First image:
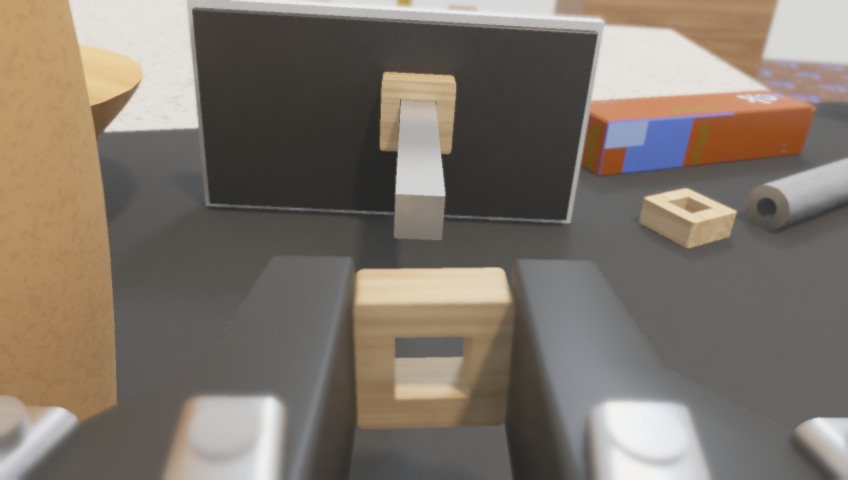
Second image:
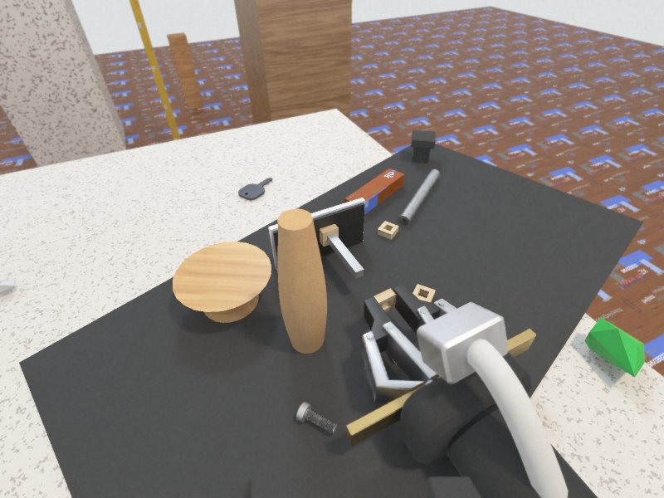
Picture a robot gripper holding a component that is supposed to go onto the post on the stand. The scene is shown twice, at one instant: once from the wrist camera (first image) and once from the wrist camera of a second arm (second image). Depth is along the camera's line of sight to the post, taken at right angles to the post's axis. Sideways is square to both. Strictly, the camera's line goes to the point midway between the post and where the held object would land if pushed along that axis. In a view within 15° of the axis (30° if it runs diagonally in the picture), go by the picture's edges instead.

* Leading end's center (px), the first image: [429, 329]
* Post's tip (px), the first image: [419, 217]
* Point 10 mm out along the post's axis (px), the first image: [419, 248]
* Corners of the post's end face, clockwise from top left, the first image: [395, 193], [445, 196], [441, 240], [393, 238]
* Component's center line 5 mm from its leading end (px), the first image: [432, 356]
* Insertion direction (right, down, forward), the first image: [-0.01, -0.46, 0.89]
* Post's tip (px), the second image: [359, 274]
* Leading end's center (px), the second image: [381, 299]
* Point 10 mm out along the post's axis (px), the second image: [366, 282]
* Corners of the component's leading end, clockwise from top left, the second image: [372, 296], [390, 287], [389, 301], [372, 310]
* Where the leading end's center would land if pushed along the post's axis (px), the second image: [360, 273]
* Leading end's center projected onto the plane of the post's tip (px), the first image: [425, 214]
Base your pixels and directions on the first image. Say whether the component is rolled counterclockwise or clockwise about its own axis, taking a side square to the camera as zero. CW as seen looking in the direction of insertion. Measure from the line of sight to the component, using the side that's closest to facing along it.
Clockwise
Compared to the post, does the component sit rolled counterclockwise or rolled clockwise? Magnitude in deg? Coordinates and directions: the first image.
Counterclockwise, 3°
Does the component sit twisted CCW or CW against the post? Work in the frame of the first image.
It sits twisted 3° CCW.
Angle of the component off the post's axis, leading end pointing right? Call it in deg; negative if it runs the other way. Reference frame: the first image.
-2
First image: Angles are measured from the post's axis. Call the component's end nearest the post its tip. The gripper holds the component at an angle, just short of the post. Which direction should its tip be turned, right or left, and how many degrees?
Right, 2 degrees
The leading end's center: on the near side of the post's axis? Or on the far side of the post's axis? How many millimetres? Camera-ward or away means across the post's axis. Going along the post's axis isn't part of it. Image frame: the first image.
Near side, 0.5 mm
